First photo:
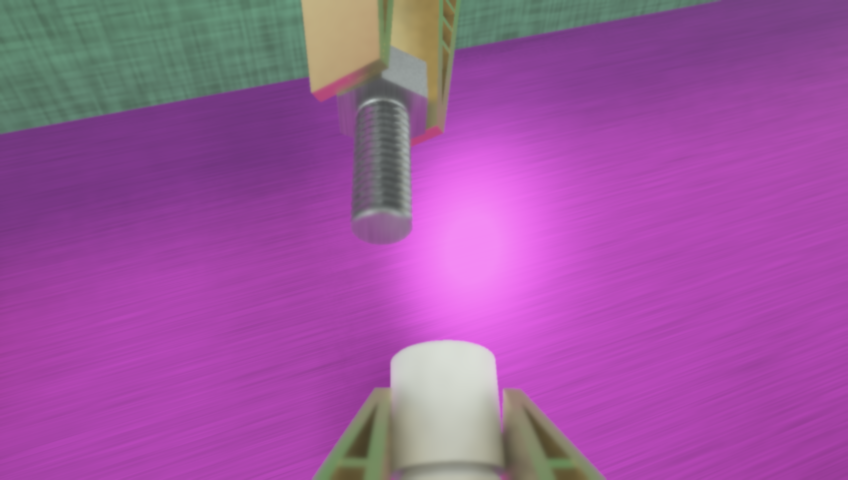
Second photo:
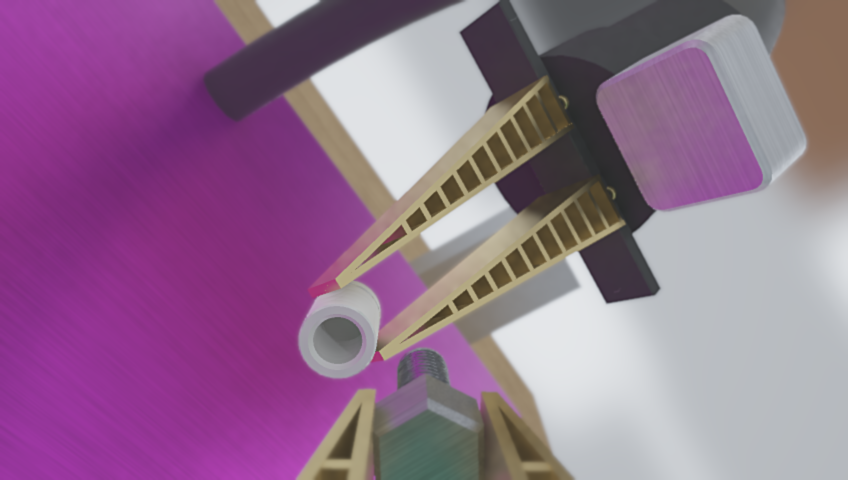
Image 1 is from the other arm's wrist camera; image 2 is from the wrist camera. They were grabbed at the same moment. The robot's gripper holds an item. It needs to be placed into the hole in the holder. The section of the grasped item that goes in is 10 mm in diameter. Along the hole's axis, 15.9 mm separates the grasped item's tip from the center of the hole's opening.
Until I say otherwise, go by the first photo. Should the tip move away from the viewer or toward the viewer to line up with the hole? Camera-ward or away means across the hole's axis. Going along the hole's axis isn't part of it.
away

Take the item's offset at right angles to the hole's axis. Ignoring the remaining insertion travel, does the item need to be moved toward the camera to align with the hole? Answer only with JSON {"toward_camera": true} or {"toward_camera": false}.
{"toward_camera": false}

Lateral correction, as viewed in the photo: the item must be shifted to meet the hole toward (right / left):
Right
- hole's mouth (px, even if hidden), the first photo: (442, 360)
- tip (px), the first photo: (381, 229)
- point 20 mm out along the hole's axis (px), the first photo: (437, 256)
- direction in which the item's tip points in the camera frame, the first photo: [0.03, 0.84, -0.53]
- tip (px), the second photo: (422, 370)
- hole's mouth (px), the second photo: (337, 342)
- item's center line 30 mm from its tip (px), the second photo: (428, 447)
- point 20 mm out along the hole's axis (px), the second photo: (325, 377)
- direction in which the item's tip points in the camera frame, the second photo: [-0.03, -0.17, 0.99]
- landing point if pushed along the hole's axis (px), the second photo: (420, 343)
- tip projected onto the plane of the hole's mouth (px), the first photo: (380, 321)
